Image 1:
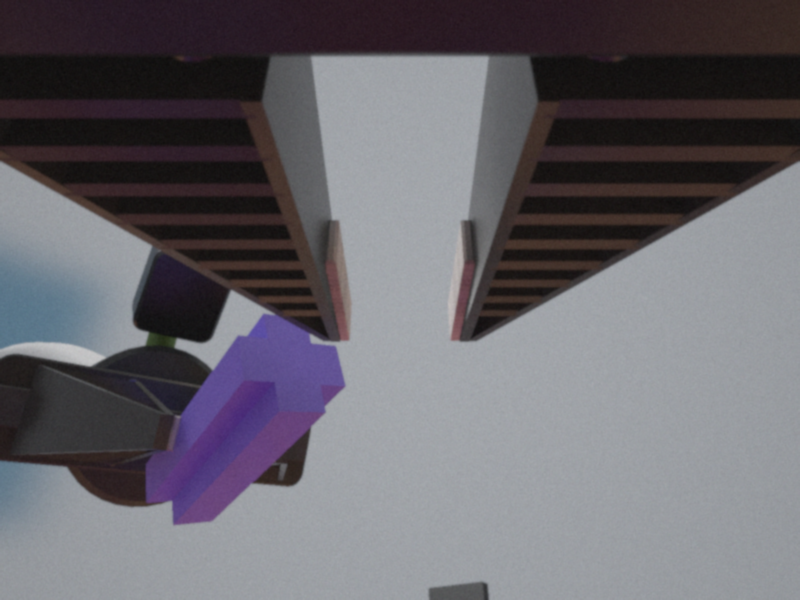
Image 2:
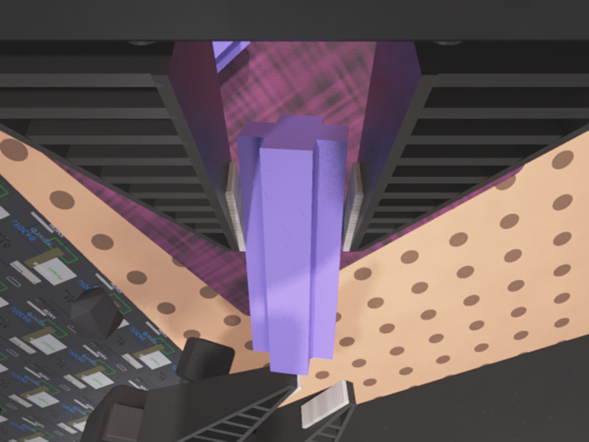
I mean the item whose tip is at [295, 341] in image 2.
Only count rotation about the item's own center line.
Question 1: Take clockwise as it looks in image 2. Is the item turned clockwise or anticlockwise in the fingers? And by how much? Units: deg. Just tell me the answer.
8° clockwise

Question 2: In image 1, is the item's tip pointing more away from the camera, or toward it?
Toward

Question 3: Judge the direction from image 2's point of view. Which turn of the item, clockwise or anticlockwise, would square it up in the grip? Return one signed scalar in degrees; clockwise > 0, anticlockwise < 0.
-8

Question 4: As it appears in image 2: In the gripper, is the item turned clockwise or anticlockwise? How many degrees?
8° clockwise
